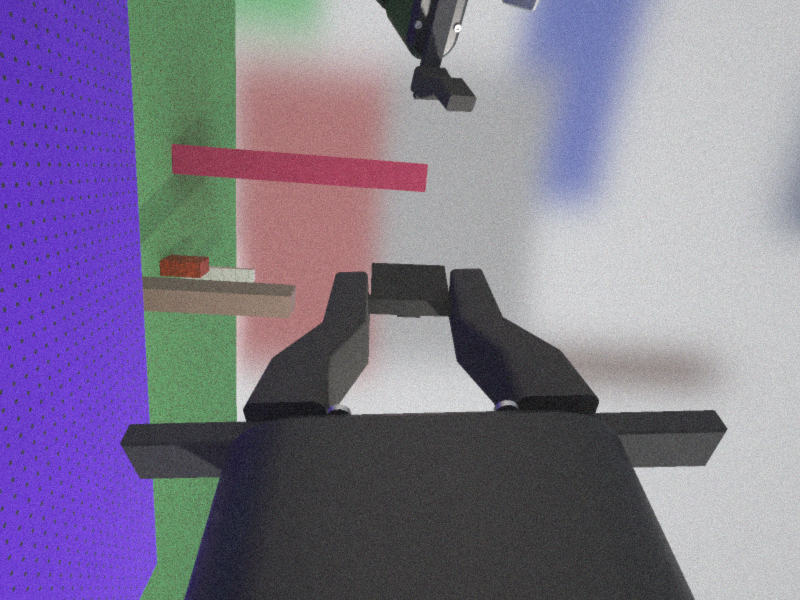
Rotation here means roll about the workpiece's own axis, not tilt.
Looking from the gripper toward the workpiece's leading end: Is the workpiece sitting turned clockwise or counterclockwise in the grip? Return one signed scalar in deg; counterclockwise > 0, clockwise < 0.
-4.3
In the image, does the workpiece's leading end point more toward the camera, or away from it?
away
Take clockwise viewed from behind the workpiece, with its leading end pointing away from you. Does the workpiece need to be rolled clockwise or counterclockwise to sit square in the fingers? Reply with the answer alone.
counterclockwise
